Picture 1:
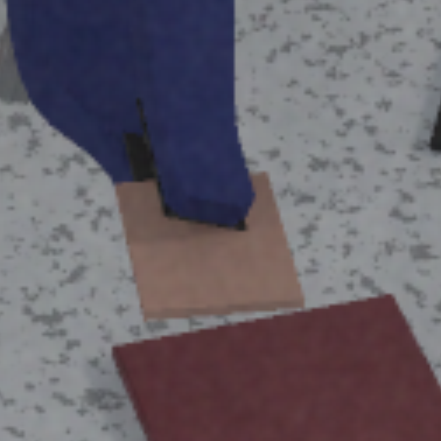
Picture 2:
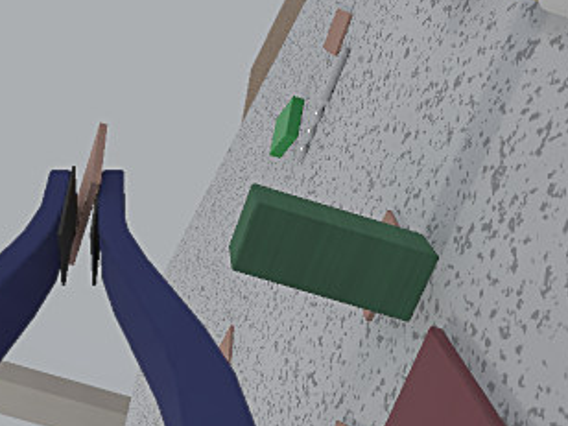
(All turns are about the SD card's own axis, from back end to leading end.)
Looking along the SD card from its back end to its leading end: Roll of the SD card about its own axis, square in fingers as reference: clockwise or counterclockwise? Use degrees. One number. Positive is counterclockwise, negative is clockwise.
-18
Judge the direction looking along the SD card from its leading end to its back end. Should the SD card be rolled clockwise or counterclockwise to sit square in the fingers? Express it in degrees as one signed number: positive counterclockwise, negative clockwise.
-18
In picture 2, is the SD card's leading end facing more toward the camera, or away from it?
Away
